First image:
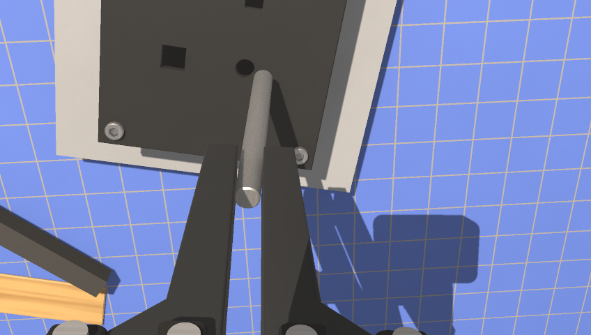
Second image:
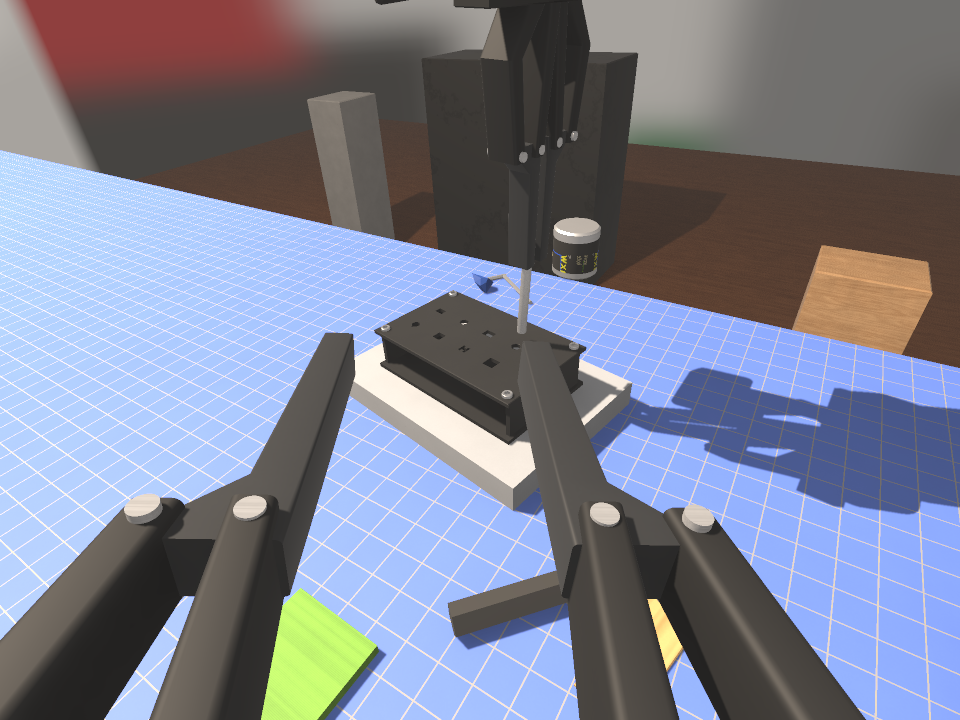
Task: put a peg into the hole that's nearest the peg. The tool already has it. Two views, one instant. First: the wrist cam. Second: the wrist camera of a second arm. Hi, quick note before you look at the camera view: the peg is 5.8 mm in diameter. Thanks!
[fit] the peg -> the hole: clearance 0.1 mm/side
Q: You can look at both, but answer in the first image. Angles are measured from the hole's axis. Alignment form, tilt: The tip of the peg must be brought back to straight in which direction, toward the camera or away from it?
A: The tip must be brought back 6° away from the camera.
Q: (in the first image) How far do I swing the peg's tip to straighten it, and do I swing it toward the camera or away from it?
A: 6°, away from the camera
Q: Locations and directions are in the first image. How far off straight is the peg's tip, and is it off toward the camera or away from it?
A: 6°, toward the camera
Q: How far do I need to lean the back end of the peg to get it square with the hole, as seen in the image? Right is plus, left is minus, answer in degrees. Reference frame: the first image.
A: 3°
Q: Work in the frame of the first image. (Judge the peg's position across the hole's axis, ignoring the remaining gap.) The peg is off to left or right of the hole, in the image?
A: Right
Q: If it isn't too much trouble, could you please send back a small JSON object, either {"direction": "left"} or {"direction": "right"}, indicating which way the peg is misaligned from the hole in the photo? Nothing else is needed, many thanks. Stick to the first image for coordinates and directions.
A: {"direction": "right"}
